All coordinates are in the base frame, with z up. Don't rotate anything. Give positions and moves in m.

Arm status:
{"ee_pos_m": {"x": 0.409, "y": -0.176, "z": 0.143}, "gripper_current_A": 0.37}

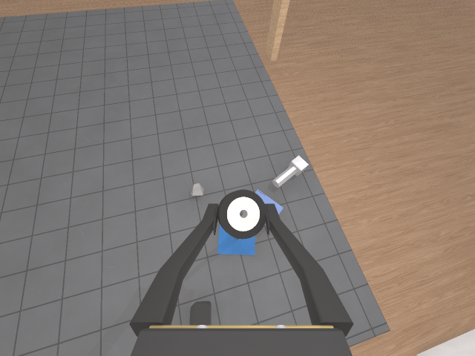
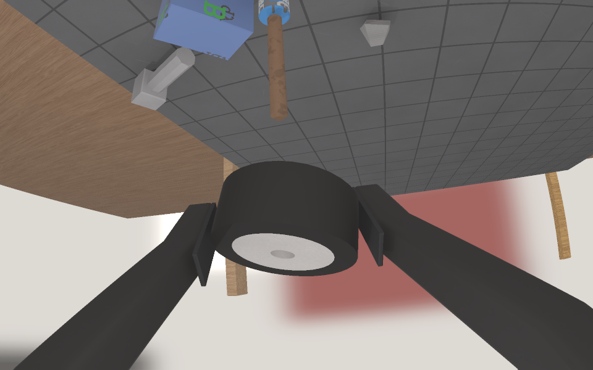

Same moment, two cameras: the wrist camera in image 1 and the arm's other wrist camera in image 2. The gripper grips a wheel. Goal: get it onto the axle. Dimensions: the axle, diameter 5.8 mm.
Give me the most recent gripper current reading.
0.37 A
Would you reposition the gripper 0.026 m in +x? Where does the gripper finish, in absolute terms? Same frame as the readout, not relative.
{"x": 0.435, "y": -0.176, "z": 0.143}
